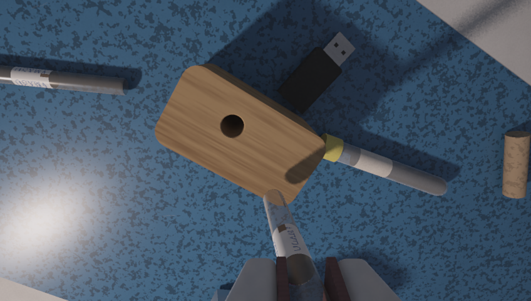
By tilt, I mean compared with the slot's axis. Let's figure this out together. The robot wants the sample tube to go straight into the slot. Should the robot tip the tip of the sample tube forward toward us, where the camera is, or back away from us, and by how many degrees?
Forward toward us, 7 degrees.
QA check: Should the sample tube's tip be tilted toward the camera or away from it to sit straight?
The tip should be tilted 7° toward the camera.
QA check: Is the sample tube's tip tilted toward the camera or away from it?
The tip is tilted 7° away from the camera.
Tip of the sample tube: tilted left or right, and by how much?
Left by 2°
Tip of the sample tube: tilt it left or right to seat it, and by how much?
Right by 2°
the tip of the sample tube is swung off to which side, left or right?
left
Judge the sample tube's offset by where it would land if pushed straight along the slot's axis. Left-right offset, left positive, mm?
-14.4 mm
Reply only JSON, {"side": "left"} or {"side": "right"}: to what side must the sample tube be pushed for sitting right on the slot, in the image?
{"side": "left"}
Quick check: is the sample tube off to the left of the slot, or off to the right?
It's off to the right.
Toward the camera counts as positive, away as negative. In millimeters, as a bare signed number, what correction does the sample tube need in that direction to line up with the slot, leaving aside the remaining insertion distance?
29.7
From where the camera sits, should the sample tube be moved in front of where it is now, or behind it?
in front
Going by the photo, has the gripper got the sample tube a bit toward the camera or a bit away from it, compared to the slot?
A bit away from the camera, 29.7 mm.
